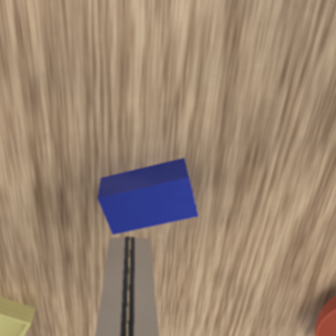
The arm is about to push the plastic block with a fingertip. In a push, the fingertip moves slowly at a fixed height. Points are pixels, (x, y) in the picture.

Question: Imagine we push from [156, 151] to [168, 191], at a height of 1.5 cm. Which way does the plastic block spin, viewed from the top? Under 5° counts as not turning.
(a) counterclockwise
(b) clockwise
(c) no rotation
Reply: b
